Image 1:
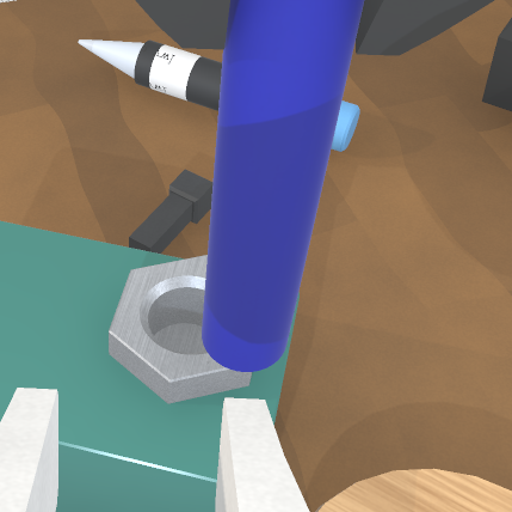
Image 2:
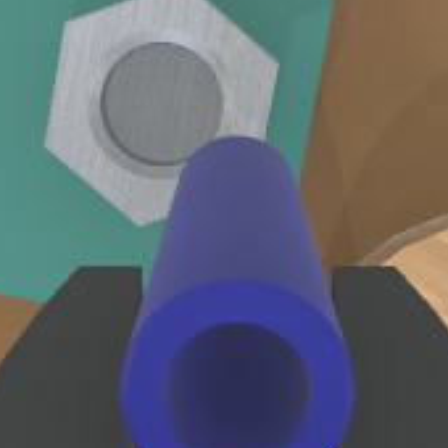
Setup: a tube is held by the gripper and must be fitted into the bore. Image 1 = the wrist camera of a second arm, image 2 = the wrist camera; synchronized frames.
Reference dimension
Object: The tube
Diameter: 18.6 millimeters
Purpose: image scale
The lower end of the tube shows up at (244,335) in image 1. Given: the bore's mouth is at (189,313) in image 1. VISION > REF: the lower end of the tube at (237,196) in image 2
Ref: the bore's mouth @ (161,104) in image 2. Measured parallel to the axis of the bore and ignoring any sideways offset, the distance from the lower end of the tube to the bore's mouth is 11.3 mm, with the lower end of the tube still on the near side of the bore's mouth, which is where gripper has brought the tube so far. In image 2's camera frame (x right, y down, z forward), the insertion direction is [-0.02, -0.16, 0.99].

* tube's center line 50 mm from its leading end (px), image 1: (268,175)
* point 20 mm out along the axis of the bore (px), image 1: (194,257)
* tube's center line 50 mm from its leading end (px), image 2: (237,255)
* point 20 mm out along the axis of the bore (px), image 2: (157,106)
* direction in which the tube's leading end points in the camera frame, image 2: [0.00, -0.22, 0.98]
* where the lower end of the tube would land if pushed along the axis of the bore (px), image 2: (235,191)
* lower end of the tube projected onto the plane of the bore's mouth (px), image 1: (239,364)
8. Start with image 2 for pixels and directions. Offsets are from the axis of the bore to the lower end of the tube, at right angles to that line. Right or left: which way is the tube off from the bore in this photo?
It's off to the right.
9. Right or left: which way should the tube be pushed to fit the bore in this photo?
It should be pushed to the left.
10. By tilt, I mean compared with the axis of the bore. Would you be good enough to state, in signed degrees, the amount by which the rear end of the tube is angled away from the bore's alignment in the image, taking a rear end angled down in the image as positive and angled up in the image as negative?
+4°
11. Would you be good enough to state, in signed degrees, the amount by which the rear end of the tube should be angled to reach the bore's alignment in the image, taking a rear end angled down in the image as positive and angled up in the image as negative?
-4°
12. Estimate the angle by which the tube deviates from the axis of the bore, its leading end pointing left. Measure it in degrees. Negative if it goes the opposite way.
-1
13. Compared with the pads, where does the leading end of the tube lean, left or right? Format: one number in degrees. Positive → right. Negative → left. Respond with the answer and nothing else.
0
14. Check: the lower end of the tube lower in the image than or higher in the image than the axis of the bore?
lower
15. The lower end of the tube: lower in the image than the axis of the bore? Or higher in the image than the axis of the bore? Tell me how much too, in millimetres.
lower, 14 mm
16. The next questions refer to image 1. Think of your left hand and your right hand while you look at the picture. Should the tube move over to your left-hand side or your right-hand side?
It should move over to the left-hand side.
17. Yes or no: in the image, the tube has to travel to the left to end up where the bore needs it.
Yes
